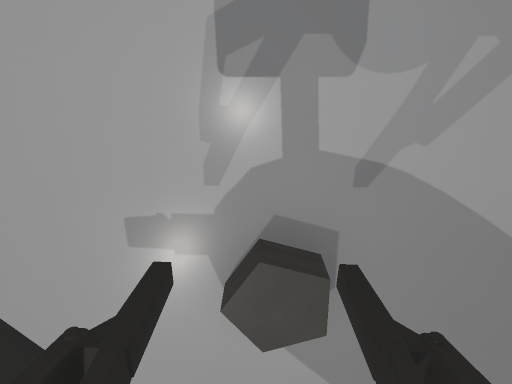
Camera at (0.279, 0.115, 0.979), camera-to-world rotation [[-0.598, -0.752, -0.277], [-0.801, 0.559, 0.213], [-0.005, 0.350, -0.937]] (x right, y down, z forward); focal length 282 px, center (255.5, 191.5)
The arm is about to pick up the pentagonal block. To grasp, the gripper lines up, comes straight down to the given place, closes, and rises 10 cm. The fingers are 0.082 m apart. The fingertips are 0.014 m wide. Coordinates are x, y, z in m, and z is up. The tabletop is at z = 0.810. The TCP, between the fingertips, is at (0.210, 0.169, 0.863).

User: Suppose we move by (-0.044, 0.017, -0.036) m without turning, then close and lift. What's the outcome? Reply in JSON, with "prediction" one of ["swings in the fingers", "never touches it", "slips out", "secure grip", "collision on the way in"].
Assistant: {"prediction": "secure grip"}

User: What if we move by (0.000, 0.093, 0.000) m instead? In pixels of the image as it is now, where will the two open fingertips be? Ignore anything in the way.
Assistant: (51, 354) and (196, 356)

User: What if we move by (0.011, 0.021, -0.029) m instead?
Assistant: (148, 248) and (285, 250)

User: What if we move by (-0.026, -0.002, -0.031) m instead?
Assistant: (217, 268) and (349, 270)

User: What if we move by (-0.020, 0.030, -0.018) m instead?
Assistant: (167, 302) and (303, 304)

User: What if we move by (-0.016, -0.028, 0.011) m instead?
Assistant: (235, 281) and (415, 283)

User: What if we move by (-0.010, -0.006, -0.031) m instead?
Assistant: (205, 248) and (340, 250)

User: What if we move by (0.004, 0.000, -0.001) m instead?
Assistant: (167, 266) and (332, 268)

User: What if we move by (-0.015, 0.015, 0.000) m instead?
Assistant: (170, 307) and (326, 309)
